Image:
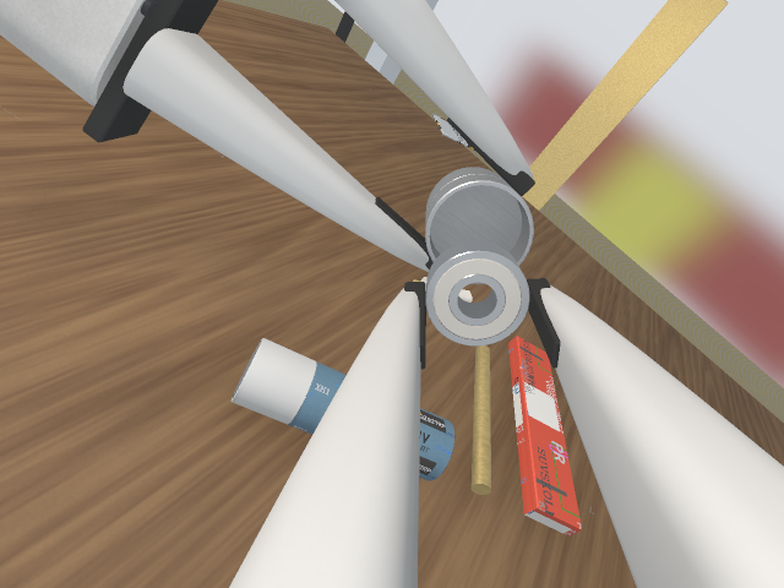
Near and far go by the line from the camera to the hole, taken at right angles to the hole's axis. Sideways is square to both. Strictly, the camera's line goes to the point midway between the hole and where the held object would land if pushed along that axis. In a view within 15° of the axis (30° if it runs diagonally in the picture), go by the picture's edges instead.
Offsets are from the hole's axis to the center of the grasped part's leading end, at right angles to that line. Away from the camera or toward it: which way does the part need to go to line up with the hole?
toward

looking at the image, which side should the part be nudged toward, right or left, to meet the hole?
right
